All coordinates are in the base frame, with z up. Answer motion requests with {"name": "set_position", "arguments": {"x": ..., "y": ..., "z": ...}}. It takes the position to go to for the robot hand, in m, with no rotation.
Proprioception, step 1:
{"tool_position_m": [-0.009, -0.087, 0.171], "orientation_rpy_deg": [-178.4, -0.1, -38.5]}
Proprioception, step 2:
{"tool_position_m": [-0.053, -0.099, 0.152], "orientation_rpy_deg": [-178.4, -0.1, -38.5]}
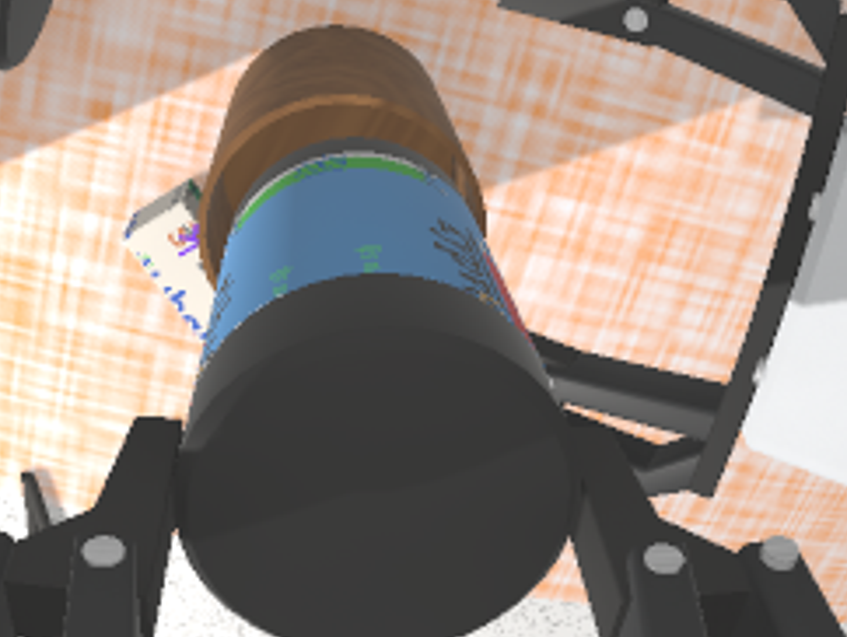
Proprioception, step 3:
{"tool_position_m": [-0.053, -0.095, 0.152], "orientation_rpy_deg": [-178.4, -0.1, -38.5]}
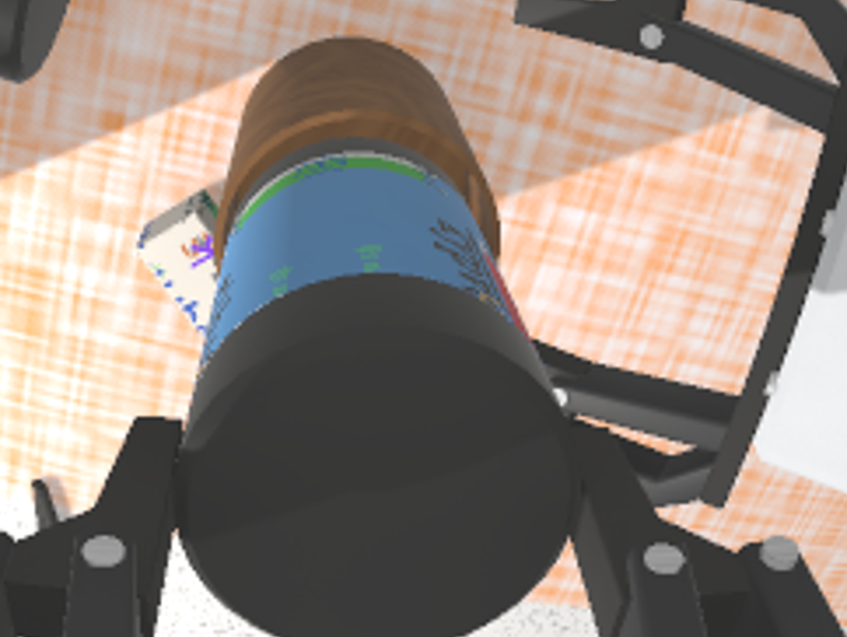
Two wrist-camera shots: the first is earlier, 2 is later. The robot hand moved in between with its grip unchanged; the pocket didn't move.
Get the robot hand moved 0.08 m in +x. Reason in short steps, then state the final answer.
Now at [-0.053, -0.095, 0.152]
Move by [0.080, 0.000, 0.000]
x: -0.053 + 0.080 = 0.027
y: -0.095 + 0.000 = -0.095
z: 0.152 + 0.000 = 0.152
Answer: {"name": "set_position", "arguments": {"x": 0.027, "y": -0.095, "z": 0.152}}
